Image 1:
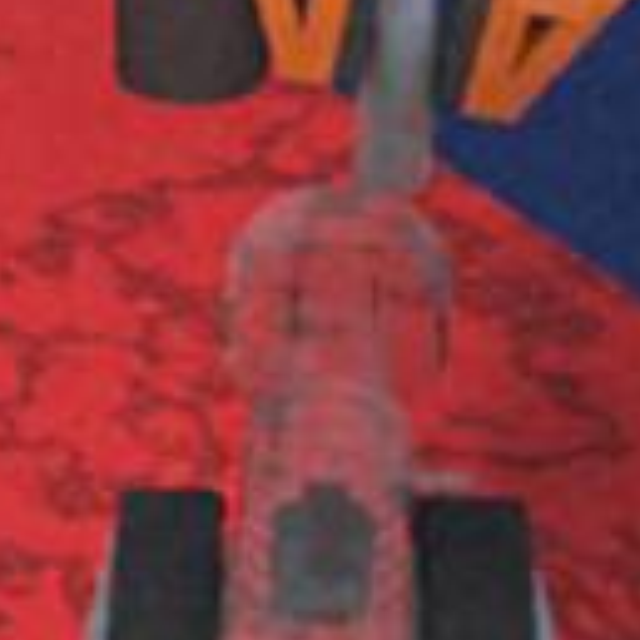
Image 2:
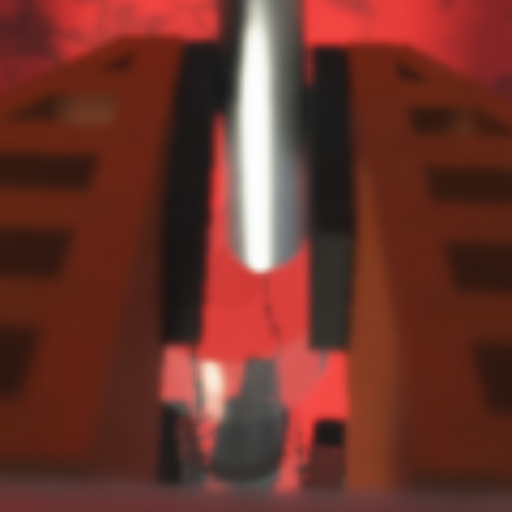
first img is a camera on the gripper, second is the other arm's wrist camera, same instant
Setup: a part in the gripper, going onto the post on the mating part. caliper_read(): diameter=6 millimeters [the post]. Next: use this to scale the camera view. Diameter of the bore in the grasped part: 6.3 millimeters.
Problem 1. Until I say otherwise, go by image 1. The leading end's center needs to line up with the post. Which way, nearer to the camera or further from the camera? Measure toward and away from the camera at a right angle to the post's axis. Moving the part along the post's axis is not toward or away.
nearer
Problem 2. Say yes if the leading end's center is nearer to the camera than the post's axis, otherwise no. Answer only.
no
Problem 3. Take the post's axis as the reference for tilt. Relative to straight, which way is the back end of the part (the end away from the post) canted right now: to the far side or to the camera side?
Camera side
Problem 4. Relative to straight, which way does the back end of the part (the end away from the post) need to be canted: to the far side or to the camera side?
Far side
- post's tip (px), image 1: [393, 166]
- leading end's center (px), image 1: [336, 279]
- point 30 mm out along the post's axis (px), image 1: [379, 406]
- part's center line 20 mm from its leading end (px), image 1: [328, 438]
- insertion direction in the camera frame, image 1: [0.13, -0.72, 0.68]
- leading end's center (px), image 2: [230, 278]
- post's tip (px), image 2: [266, 236]
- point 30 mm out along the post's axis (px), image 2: [270, 449]
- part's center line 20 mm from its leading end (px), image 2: [239, 421]
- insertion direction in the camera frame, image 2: [-0.02, -0.76, -0.65]
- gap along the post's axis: 10.5 mm
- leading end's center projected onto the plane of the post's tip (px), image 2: [226, 195]
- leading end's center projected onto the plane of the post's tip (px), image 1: [343, 202]
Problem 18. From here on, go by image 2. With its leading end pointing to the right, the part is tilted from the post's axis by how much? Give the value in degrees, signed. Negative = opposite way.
-1
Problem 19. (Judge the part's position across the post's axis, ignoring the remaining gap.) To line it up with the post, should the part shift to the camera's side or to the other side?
the camera's side
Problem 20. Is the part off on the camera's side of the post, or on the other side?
the other side
